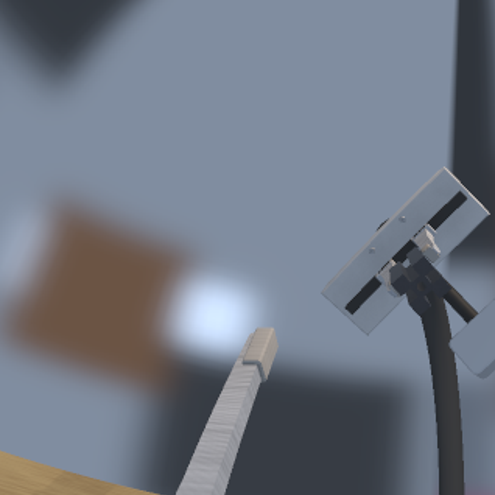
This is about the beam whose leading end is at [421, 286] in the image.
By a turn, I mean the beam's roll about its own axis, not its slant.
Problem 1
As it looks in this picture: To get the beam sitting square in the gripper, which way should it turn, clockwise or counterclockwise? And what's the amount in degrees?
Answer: 5 degrees counterclockwise
